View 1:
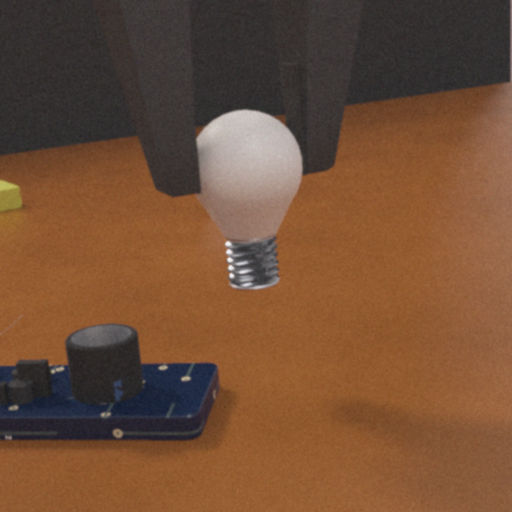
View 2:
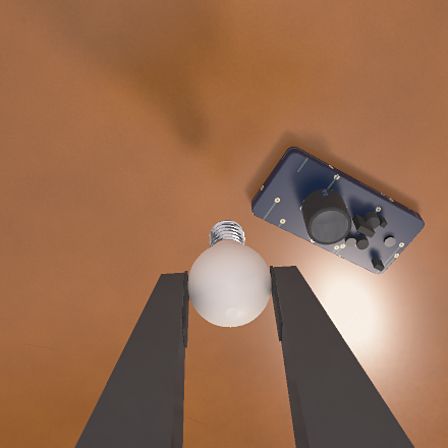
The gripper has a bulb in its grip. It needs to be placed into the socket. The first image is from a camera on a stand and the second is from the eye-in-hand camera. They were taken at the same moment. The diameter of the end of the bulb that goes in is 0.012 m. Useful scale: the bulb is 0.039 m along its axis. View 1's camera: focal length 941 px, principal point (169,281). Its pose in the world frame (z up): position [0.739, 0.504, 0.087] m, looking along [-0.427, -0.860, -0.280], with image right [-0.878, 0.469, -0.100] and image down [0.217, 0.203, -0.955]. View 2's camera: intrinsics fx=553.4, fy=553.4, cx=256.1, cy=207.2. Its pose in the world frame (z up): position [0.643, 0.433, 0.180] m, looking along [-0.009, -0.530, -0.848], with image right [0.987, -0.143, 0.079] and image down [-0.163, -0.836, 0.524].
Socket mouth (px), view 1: (101,335)
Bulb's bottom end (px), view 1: (254,283)
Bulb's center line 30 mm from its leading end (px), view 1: (244,153)
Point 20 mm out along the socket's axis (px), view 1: (90,248)
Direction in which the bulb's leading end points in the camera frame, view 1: [0.10, 0.95, 0.28]
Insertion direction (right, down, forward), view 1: [0.10, 0.95, 0.28]
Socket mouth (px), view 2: (329,226)
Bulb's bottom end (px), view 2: (226,233)
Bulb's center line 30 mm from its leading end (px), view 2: (230,291)
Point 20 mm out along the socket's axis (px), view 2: (341,260)
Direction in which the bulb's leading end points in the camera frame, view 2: [-0.08, -0.52, 0.85]
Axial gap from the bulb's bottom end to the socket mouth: 5 mm
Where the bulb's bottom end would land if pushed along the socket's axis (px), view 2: (226,224)
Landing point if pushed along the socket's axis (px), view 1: (256,306)

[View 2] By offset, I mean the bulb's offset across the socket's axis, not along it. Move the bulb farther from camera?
Yes

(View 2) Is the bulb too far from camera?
No
